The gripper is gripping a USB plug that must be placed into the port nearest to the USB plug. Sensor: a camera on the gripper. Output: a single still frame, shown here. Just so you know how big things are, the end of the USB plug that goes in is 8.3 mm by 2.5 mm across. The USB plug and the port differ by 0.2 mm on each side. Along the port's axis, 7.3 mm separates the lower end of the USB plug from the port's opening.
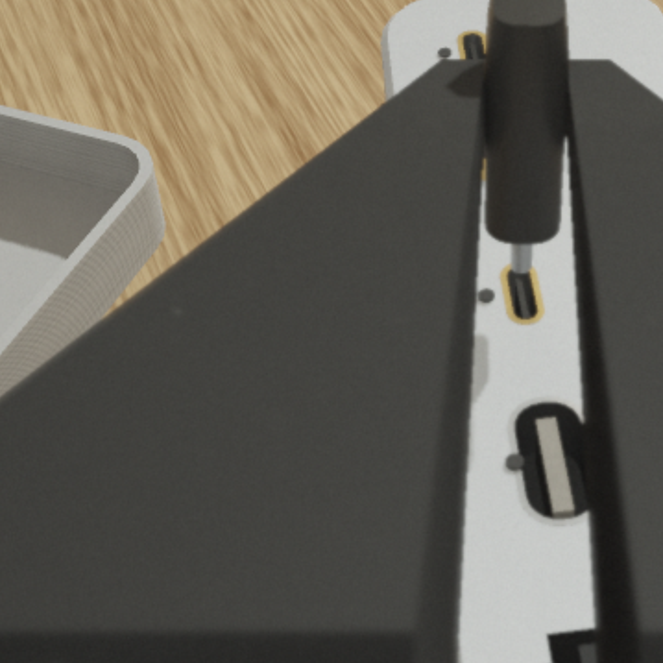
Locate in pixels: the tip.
(521, 248)
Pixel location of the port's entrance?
(522, 293)
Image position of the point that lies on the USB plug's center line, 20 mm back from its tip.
(524, 119)
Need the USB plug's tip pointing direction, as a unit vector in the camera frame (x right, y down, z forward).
[-0.02, 0.76, 0.65]
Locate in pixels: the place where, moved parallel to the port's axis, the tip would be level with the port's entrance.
(521, 292)
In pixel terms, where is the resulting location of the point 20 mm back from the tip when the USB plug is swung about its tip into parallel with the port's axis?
(520, 113)
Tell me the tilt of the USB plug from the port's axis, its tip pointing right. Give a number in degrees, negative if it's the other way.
-1
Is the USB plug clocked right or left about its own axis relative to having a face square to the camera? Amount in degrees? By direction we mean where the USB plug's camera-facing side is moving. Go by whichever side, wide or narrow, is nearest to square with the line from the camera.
1° right
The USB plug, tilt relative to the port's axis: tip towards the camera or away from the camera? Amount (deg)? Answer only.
3° away
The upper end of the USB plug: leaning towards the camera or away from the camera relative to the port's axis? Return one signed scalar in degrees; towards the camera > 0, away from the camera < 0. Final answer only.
3
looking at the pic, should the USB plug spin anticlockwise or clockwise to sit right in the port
anticlockwise
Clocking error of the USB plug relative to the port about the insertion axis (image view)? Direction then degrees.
CW 8 deg
